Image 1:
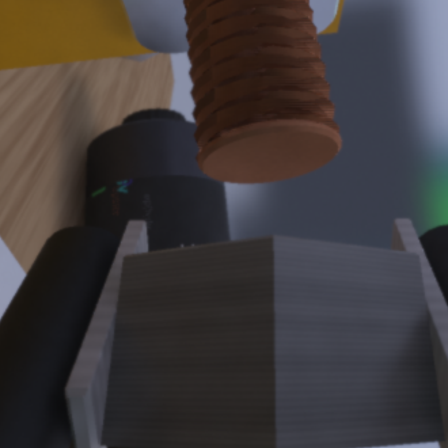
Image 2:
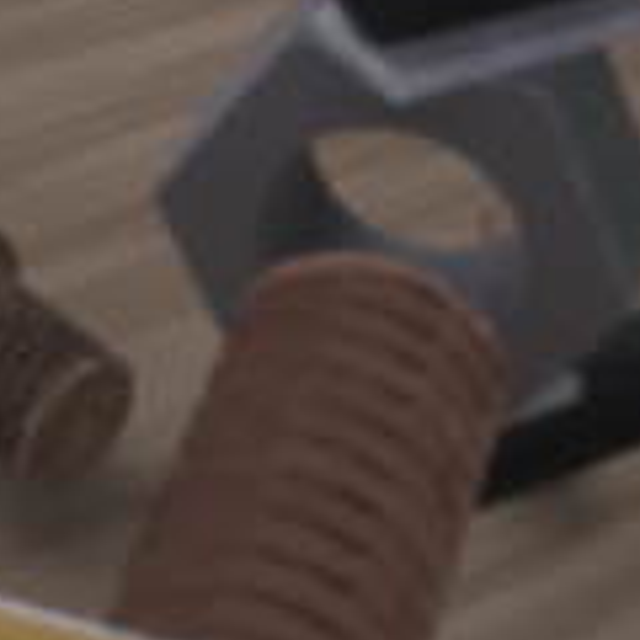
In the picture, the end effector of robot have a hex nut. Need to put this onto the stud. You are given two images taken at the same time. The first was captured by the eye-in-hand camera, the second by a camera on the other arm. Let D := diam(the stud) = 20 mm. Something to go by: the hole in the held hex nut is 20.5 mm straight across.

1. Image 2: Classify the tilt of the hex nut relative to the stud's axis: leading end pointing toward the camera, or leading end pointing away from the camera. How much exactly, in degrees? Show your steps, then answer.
Leading end at (387, 250)
10 mm back along its center line: (415, 182)
If it were straight, that would be at (418, 168)
The difference has a component of 13.2 px away from the camera
At about 9.89 px/mm, that's 13.2 / 9.89 = 1.3 mm
Its back end leans asin(1.3 / 10) = 7° that way, so its leading end points toward the camera
Answer: toward, 7°

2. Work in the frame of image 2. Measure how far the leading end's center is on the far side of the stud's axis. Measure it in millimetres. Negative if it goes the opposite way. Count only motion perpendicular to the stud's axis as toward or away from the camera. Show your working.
Image 2: leading end at (387, 250), stud at (371, 356)
Image 1: leading end at (270, 268), stud at (271, 160)
Let g be the gap along the axis, d the offset away from image 2's camera, and s the offset to the right in image 2
s ≈ -1.5 mm
In image 2 it looks 7.7 mm out along the axis: 0.7 g - 0.71 d = 7.7
In image 1 it looks -2.1 mm across the axis (right is positive): -1.0 d - 0.1 s = -2.1
Solving: g = 13.3 mm, d = 2.2 mm
Answer: 2.2
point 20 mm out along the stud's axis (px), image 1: (296, 324)
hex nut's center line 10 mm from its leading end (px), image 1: (271, 360)
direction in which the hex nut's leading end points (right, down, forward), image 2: [-0.27, 0.44, -0.85]
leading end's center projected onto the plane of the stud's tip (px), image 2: (342, 370)
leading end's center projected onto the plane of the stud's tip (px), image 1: (256, 166)
